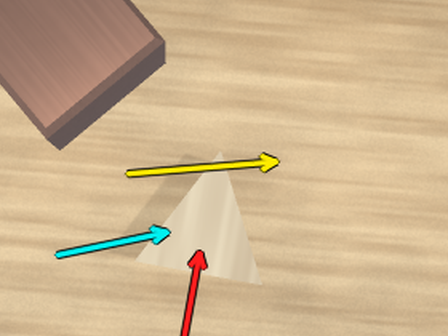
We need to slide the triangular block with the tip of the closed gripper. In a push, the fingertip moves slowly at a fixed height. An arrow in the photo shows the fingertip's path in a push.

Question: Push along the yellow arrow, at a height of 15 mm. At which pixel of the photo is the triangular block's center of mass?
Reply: (203, 232)

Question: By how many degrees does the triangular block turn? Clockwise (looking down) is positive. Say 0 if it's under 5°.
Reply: 36
